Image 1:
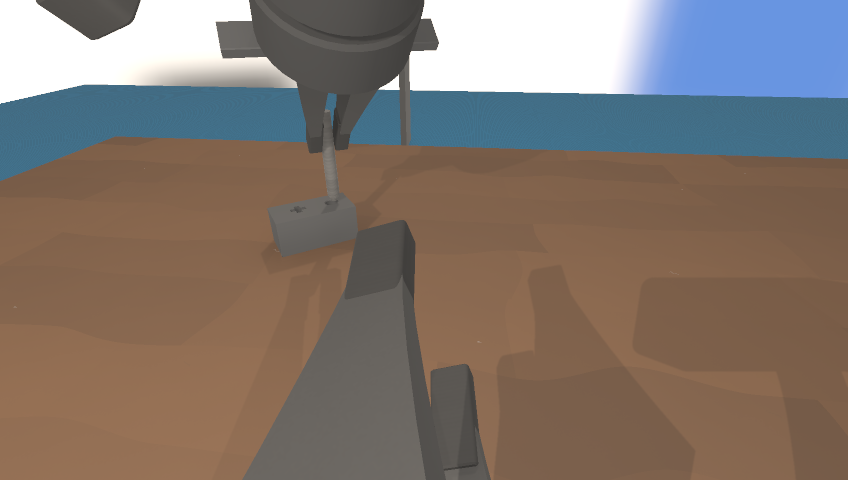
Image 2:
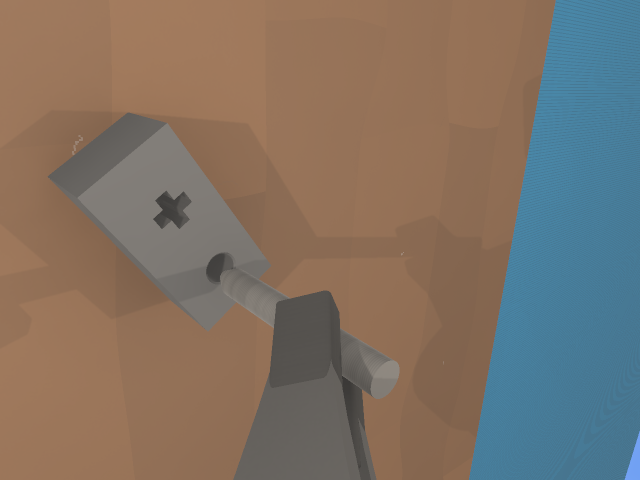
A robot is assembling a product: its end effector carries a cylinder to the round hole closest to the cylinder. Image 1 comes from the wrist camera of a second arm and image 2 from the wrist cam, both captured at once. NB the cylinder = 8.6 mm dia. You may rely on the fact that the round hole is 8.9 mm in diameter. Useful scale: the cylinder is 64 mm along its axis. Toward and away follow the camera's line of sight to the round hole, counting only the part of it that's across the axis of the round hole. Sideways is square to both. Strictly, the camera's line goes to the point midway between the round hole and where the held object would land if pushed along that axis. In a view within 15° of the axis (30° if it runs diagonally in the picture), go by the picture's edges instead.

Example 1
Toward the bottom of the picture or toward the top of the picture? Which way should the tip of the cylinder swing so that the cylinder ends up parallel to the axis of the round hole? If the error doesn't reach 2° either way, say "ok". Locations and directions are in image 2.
ok
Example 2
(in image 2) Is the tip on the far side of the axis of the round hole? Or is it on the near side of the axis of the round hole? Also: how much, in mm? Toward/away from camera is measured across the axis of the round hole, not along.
Far side, 1.9 mm
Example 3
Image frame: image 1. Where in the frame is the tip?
[334, 199]
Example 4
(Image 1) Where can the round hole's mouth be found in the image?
[331, 202]
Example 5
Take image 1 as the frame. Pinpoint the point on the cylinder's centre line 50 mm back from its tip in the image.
[326, 132]
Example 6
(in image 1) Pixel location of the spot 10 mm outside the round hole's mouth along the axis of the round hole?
[329, 189]
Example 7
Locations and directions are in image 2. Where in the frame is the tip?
[225, 276]
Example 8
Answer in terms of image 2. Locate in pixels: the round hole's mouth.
[221, 268]
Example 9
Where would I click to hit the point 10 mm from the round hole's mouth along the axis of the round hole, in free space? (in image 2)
[239, 279]
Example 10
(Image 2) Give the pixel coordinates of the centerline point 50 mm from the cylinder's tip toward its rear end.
[339, 350]
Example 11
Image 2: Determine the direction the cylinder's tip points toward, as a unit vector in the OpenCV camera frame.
[-0.65, -0.28, 0.71]
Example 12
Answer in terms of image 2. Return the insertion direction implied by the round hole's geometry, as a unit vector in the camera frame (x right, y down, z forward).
[-0.65, -0.28, 0.71]
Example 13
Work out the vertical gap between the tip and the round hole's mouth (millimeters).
1.6 mm
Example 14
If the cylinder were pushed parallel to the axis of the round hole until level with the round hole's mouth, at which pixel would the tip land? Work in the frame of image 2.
[223, 274]
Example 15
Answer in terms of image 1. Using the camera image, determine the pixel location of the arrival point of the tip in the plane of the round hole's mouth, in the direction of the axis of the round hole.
[334, 201]
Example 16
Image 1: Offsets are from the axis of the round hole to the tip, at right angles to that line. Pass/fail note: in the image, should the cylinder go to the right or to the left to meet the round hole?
To the left
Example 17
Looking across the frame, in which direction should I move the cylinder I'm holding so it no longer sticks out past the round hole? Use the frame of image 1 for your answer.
To the left.
